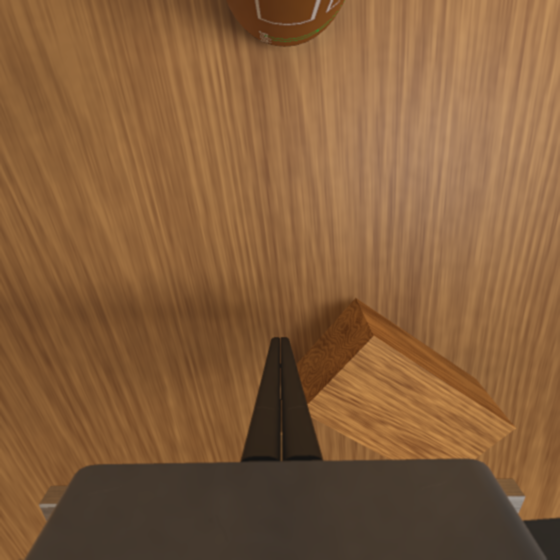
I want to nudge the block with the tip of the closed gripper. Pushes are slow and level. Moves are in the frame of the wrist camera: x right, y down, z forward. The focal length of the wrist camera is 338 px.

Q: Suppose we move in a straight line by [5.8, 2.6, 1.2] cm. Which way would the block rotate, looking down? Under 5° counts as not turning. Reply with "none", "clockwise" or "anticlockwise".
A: clockwise
